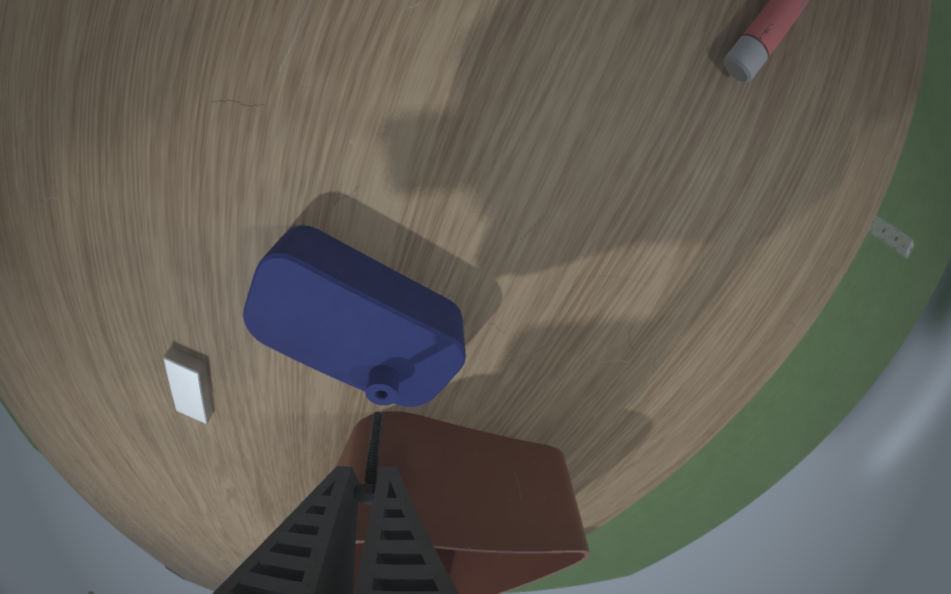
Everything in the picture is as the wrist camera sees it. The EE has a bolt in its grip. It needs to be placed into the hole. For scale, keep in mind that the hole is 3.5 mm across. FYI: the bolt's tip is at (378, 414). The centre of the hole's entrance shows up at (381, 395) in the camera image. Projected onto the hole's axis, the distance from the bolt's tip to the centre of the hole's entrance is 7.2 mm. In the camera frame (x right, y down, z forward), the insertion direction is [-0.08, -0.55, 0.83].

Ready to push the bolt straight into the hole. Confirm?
Yes. It's lined up and straight, so guide it straight in.
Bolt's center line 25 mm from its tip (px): (368, 495)
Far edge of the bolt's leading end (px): (378, 417)
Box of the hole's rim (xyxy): [375, 391, 387, 399]
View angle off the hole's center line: 50°
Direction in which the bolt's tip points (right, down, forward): [-0.08, -0.55, 0.83]
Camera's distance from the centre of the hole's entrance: 10.6 cm
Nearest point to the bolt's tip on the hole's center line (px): (378, 414)
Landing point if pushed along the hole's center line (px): (381, 394)
